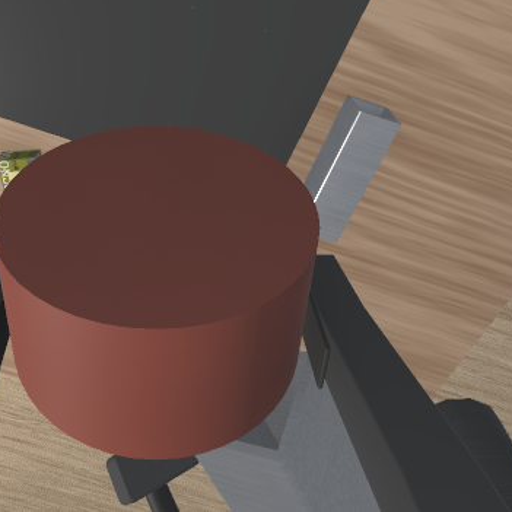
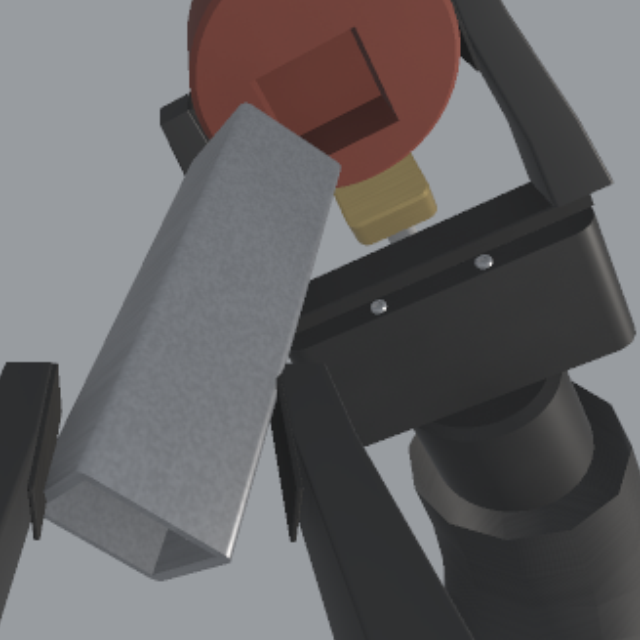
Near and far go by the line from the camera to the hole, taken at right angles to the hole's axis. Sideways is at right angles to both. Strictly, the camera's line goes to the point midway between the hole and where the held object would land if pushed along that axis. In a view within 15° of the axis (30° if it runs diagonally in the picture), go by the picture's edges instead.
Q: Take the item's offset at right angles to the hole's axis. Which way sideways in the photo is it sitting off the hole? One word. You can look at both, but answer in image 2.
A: left
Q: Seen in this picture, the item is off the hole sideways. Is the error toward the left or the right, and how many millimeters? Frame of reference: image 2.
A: Toward the left, 21 mm
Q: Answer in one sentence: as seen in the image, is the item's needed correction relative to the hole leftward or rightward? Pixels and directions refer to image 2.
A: Its needed correction is rightward.
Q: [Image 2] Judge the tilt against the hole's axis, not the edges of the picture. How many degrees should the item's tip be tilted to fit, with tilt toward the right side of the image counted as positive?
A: -24°
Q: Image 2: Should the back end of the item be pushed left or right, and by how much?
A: Right, 24°
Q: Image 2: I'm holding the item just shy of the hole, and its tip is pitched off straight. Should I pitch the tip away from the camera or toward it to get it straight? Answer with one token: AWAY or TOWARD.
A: AWAY
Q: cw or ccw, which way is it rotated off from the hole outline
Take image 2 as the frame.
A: ccw
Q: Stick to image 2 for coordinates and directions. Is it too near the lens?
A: No
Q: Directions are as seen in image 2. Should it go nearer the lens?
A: Yes
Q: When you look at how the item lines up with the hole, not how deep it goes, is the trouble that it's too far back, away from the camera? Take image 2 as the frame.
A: Yes
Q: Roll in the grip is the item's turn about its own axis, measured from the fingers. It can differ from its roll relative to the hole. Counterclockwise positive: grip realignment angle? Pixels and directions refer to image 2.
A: +27°
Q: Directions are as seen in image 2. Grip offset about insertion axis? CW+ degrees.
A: +27°
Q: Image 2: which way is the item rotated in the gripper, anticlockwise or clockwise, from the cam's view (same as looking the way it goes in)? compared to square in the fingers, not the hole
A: clockwise
